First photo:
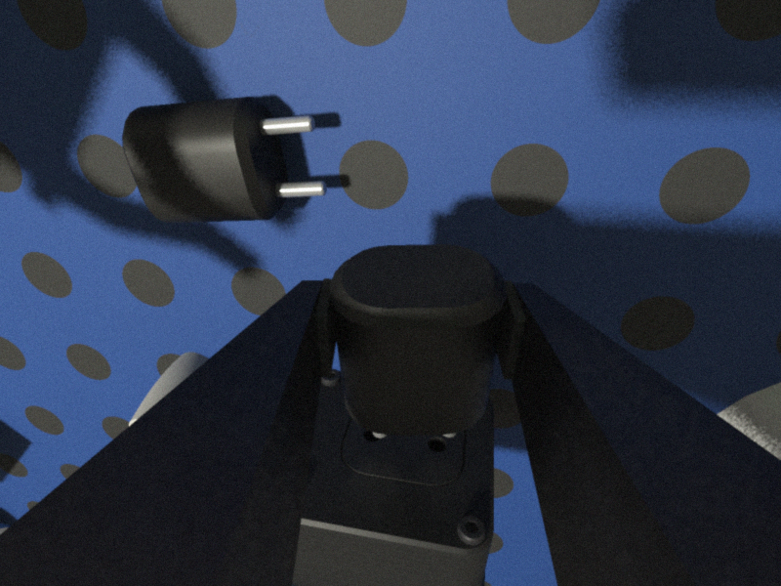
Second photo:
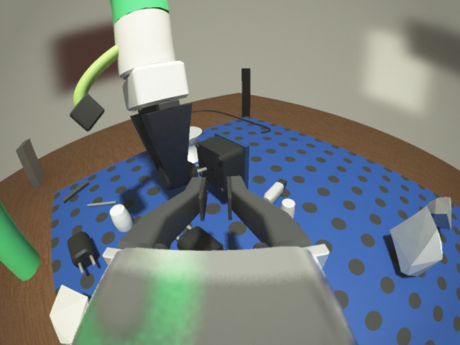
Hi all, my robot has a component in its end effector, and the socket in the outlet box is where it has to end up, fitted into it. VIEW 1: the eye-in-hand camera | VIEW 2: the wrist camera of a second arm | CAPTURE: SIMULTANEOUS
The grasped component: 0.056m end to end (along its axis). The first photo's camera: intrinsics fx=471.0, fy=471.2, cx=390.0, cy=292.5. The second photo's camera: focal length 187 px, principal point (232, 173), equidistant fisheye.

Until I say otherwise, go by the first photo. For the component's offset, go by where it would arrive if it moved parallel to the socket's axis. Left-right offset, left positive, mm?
-2.7 mm
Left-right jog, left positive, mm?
2.7 mm
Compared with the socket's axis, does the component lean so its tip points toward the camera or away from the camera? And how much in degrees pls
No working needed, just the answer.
away, 8°
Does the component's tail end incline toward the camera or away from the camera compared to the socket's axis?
toward
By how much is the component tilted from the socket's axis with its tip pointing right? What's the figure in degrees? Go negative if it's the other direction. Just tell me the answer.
1
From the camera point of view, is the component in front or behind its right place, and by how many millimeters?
In front, 3.1 mm
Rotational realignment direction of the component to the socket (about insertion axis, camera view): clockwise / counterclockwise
clockwise
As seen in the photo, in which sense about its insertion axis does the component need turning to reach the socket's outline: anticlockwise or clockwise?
clockwise
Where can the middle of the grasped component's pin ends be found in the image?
(414, 431)
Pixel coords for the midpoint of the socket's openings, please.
(404, 439)
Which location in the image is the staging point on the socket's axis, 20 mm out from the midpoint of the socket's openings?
(406, 389)
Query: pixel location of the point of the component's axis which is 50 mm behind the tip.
(417, 295)
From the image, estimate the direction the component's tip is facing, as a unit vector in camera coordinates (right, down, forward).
[0.02, 0.76, 0.65]
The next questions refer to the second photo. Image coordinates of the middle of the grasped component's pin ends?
(202, 167)
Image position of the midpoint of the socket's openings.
(208, 167)
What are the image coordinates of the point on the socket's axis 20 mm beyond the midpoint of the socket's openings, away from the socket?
(195, 173)
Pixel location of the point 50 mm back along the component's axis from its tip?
(166, 177)
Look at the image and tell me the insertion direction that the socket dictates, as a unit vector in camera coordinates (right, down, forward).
[0.76, -0.38, 0.53]
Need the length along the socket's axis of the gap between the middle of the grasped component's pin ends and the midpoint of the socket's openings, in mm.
7.0 mm
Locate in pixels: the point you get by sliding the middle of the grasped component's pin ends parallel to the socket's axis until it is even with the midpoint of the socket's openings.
(206, 165)
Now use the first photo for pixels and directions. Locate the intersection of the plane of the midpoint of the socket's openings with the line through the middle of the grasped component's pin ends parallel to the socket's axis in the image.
(413, 448)
